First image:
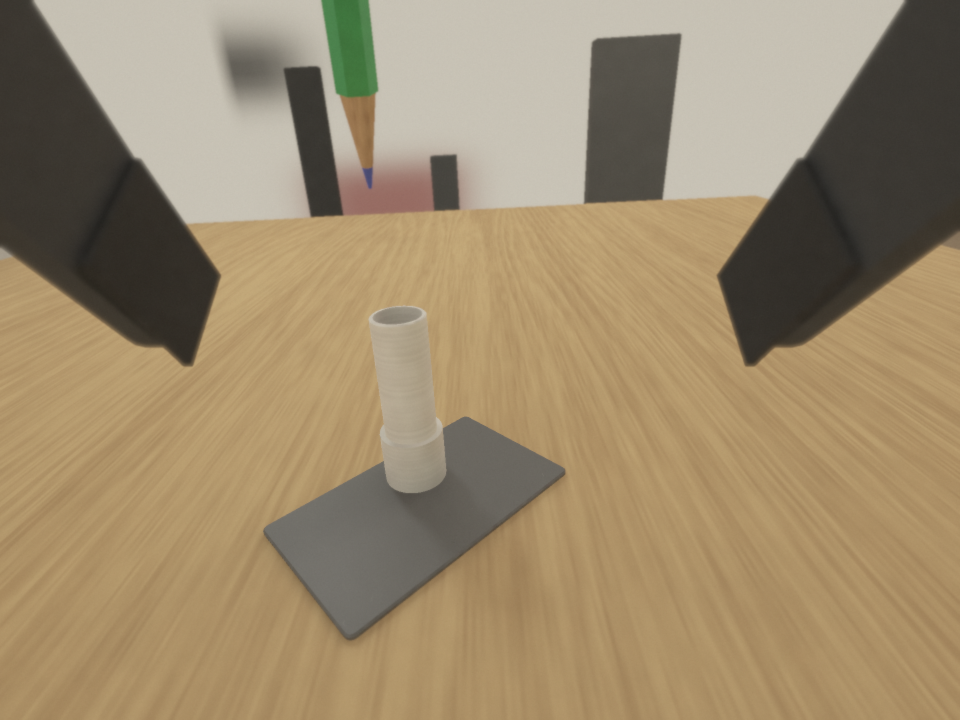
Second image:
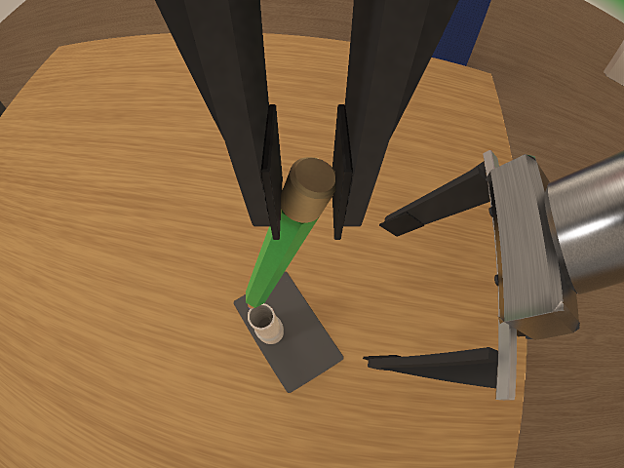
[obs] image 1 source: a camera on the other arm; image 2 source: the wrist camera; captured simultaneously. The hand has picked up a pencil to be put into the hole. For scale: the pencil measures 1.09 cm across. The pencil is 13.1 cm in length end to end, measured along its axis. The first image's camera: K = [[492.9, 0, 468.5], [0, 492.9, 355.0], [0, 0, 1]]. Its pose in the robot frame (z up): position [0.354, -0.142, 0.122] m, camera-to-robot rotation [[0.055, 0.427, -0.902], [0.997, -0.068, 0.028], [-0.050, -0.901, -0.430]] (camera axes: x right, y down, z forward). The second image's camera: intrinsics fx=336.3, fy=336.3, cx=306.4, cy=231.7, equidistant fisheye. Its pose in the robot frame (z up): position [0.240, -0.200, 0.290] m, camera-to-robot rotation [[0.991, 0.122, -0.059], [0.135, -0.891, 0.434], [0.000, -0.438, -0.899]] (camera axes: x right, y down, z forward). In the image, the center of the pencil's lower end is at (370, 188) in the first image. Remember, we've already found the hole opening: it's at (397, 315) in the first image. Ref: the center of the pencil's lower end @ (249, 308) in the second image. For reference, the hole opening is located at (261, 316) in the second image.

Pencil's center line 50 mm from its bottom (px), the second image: (261, 283)
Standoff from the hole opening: 0.0395 m
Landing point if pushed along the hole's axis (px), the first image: (386, 315)
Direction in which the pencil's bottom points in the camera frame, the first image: [0.00, 0.76, 0.65]
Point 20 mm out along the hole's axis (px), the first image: (390, 254)
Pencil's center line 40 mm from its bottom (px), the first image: (348, 23)
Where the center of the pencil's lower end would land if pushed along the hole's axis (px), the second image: (259, 321)
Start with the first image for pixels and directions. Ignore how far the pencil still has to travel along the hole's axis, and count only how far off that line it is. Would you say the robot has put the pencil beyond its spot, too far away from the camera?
Yes
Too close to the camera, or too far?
Too far.
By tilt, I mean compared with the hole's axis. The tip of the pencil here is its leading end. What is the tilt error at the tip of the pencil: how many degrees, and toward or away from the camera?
15° away from the camera
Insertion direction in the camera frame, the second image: [0.00, 0.44, 0.90]
